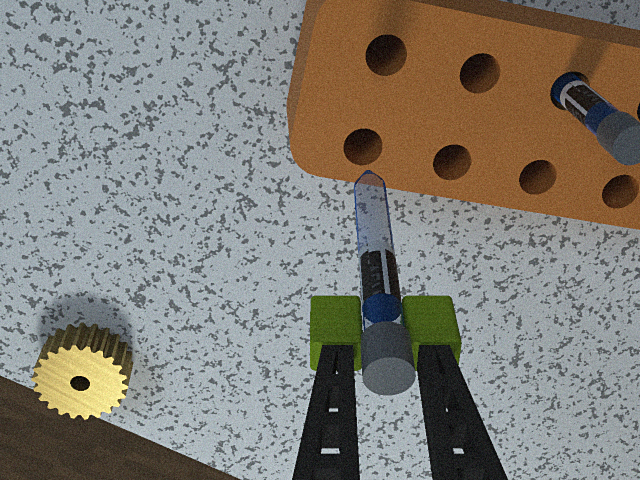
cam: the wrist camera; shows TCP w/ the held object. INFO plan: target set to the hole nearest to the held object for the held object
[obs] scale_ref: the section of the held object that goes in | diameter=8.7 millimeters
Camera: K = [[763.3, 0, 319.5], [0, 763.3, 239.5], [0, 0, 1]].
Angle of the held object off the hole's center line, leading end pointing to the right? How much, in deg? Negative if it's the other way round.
6
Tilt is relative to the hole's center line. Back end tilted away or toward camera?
away
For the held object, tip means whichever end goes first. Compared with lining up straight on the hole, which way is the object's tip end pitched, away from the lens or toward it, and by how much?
Toward the lens, 5°
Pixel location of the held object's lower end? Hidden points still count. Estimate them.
(368, 173)
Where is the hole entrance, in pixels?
(363, 147)
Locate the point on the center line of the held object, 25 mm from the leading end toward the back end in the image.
(373, 222)
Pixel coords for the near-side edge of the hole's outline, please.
(357, 129)
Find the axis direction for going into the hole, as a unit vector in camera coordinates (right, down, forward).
[-0.07, -0.48, 0.88]
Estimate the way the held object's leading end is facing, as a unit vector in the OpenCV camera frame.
[0.00, -0.58, 0.82]
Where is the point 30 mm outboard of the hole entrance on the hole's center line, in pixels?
(376, 188)
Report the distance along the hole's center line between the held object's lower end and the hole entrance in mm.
19.3 mm
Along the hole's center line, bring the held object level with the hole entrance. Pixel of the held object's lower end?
(360, 147)
